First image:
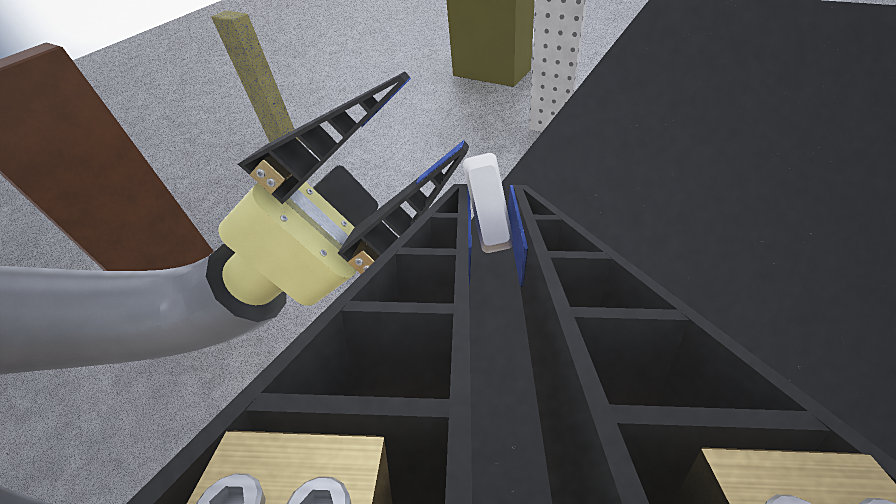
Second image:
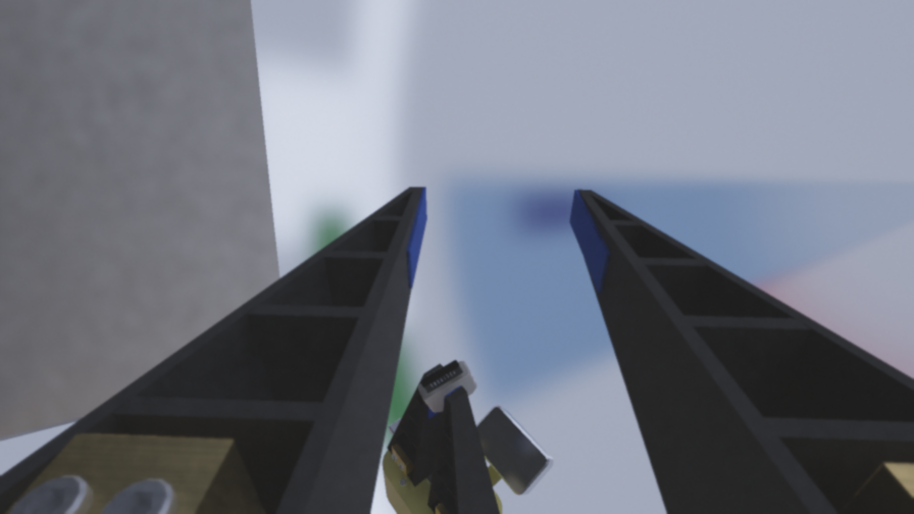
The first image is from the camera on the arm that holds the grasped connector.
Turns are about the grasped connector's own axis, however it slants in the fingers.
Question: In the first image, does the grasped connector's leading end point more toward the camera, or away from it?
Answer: away

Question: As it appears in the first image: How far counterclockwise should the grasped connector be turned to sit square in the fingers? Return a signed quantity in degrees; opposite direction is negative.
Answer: -14

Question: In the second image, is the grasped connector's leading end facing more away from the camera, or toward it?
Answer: toward
